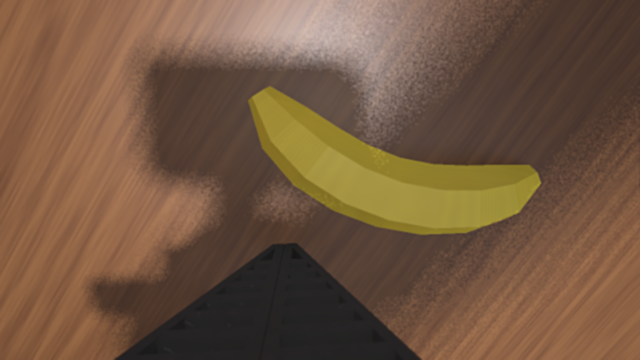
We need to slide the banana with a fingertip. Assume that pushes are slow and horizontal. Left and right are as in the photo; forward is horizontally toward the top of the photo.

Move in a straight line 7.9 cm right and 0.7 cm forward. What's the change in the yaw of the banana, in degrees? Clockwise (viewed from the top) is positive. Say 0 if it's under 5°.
0
